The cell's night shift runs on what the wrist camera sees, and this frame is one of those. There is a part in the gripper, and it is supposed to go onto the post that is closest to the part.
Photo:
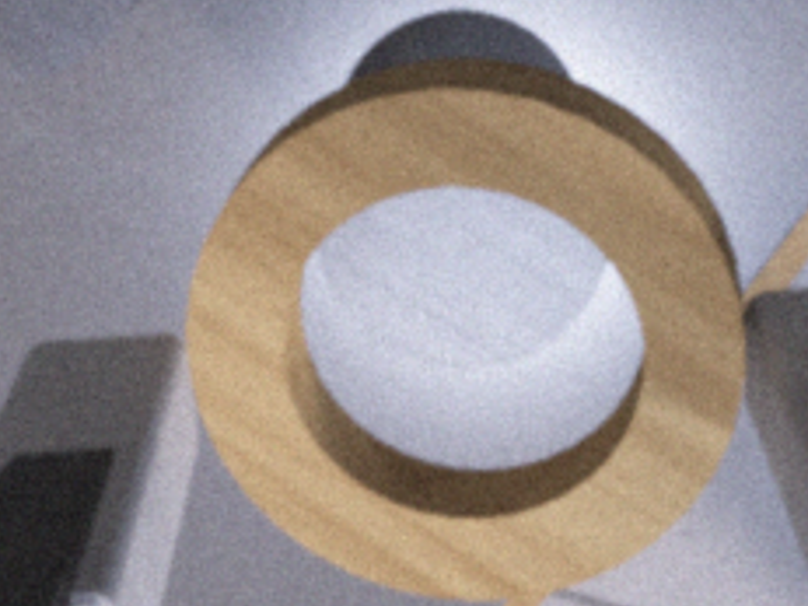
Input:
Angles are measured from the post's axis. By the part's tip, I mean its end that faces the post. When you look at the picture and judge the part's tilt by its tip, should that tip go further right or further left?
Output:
The tip should go further left.

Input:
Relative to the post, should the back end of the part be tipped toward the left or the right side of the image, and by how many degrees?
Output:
Toward the right side, 7 degrees

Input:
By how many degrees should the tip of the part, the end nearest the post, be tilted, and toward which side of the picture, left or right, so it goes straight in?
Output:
7° to the left

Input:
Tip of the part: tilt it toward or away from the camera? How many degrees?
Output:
Away, 4°
